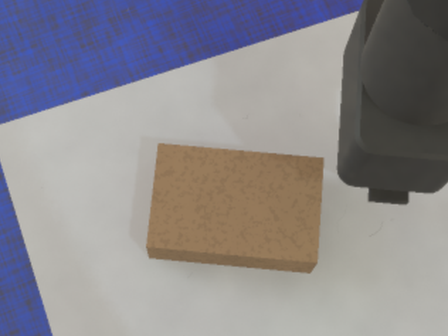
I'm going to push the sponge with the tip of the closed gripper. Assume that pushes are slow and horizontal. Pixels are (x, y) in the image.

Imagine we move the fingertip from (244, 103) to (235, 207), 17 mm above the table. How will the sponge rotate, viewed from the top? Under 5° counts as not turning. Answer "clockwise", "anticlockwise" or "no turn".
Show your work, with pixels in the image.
In the image, it goes mostly down.
The center of mass is at (235, 208).
The push's line passes through the center of mass.
Pushing down, through the center of mass, slides it with almost no turn.
Answer: no turn
